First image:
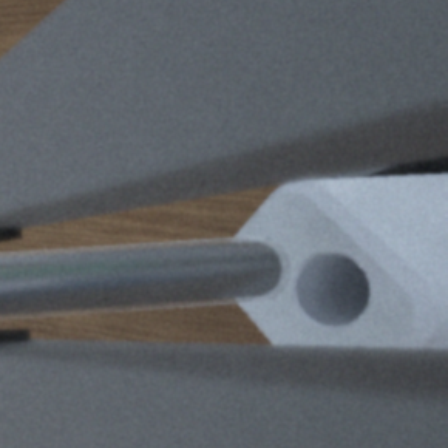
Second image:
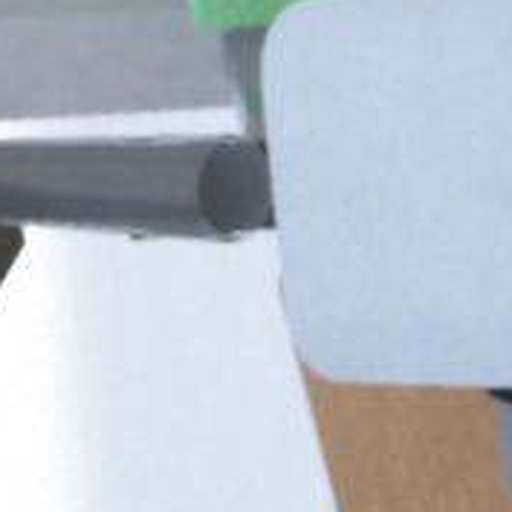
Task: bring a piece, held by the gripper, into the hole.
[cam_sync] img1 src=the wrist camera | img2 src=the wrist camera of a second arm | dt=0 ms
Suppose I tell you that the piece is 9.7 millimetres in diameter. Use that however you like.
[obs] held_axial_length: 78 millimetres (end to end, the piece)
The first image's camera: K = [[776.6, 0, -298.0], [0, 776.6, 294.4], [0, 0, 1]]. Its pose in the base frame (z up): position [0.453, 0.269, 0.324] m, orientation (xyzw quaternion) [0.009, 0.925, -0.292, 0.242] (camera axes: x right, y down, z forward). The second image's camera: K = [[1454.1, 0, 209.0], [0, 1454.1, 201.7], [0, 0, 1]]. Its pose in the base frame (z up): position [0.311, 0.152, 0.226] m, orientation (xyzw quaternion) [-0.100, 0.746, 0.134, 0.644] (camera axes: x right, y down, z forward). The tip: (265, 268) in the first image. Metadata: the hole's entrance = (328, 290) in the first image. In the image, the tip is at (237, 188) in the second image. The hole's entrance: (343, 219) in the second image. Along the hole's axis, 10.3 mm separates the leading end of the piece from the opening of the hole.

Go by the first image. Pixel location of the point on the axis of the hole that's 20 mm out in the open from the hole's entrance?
(217, 299)
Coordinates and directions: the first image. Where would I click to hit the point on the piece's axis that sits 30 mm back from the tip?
(72, 281)
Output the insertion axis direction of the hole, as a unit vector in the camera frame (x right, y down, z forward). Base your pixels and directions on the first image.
[0.97, -0.07, 0.21]
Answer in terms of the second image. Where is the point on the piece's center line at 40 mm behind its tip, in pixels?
(15, 181)
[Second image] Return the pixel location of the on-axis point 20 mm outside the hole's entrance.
(187, 231)
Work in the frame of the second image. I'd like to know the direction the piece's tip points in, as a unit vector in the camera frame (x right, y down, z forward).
[0.59, 0.03, -0.80]
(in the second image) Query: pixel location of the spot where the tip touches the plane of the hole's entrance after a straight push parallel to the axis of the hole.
(322, 179)
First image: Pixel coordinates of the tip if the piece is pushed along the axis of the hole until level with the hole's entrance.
(322, 264)
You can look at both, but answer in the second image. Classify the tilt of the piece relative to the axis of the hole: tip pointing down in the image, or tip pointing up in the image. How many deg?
Down, 5.0°
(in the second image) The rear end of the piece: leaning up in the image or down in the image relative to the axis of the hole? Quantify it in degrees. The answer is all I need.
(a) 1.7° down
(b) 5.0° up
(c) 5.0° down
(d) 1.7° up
b
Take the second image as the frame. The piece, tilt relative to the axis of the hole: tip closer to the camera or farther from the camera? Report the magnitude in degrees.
Closer, 5.4°
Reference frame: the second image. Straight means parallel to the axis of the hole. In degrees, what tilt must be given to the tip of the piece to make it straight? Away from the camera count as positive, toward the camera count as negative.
+5.4°
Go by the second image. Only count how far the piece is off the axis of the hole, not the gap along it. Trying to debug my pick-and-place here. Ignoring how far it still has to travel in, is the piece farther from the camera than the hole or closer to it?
Closer
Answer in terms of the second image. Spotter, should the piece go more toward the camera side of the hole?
No
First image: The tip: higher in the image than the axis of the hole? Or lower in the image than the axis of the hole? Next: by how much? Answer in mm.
Higher, 4.0 mm
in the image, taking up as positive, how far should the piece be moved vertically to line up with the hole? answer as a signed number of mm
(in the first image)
-4.0 mm
